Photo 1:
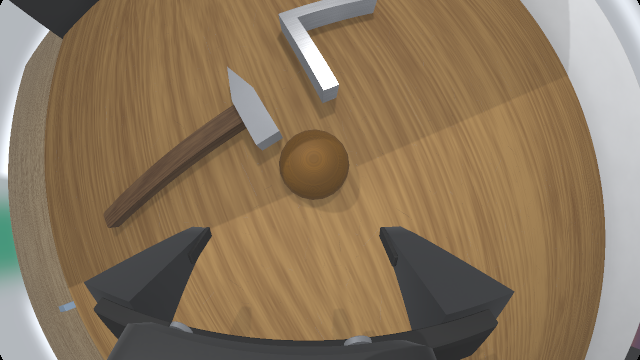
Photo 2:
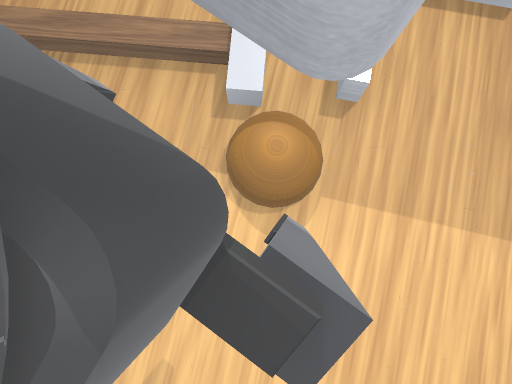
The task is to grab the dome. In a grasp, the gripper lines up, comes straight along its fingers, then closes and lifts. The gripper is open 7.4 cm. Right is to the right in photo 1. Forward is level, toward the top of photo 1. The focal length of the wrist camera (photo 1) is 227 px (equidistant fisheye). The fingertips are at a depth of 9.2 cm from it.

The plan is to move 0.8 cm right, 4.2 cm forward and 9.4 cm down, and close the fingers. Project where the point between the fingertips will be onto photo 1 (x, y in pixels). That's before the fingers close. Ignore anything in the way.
(314, 166)

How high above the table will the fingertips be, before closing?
2.8 cm

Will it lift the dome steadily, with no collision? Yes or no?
No

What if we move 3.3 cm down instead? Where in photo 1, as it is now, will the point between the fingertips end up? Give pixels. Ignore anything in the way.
(298, 224)

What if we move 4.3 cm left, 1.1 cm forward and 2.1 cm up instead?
(172, 205)

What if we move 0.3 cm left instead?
(284, 233)

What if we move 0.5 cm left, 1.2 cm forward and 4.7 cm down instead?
(292, 203)

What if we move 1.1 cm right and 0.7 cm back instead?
(319, 251)

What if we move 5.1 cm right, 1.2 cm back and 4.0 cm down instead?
(382, 242)

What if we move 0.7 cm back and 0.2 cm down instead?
(293, 248)
